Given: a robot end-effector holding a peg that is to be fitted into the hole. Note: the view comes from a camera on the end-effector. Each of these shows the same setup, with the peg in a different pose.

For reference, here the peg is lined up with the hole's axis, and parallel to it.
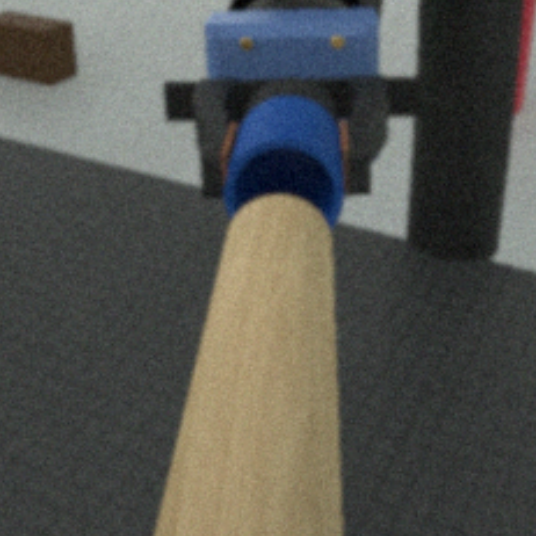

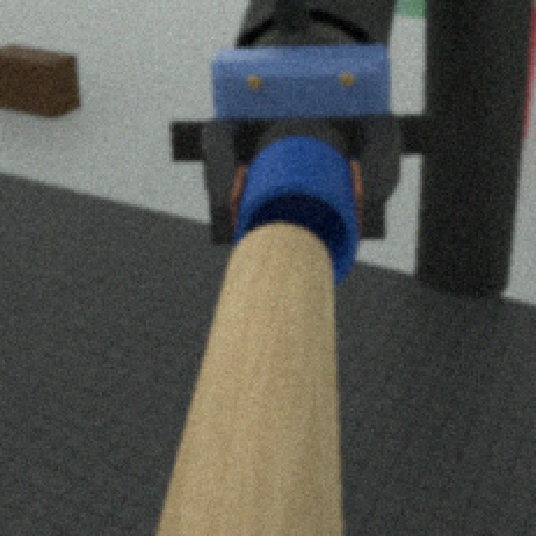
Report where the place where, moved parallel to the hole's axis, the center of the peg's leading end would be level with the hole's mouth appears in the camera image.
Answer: [283, 241]
